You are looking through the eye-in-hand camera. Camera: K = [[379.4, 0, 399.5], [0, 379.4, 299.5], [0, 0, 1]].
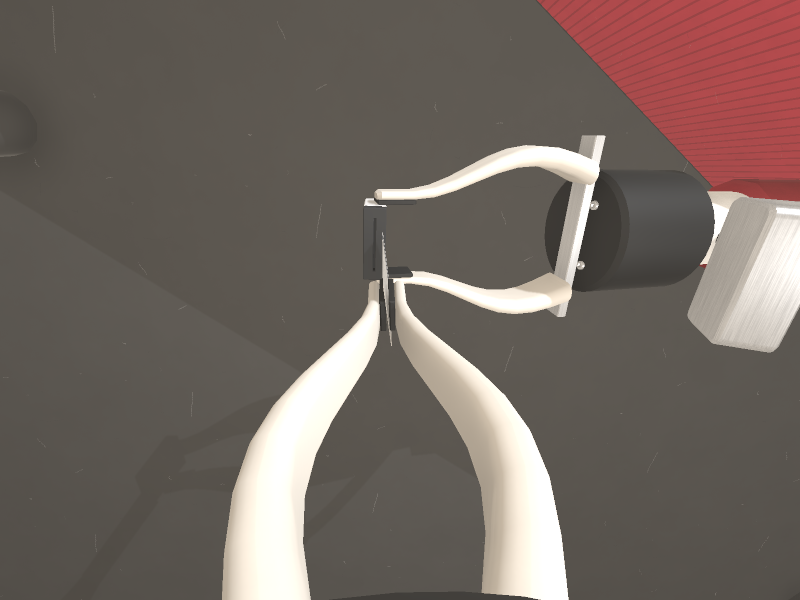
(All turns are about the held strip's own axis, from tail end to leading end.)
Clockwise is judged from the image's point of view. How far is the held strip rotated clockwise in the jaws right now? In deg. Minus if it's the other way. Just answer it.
-5
